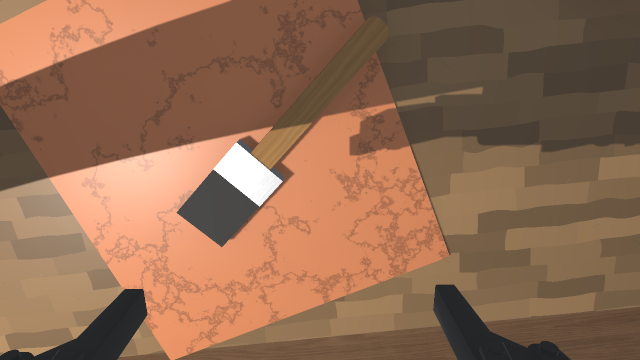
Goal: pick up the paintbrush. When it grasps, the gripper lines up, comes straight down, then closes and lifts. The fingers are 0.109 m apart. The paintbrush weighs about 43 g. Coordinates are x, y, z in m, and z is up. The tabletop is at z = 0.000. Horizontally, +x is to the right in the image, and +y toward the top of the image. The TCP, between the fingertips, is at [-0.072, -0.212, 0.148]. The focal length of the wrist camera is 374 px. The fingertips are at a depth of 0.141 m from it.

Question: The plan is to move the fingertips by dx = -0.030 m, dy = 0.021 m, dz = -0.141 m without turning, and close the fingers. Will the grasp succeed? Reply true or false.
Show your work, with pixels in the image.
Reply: Open fingertips: [184, 160] and [336, 158]
Their height above the table: 0.007 m
Way in: clear.
The fingers overlap it by 0.006 m from their tips.
Width at the pads: 0.048 m
Once gripped, the pads press on it about 20° from head-on.
Weight: about 43 g
Center of mass: [267, 152], 0.013 m horizontally from the middle of where it's gripped
The pads can hold that.
Answer: true
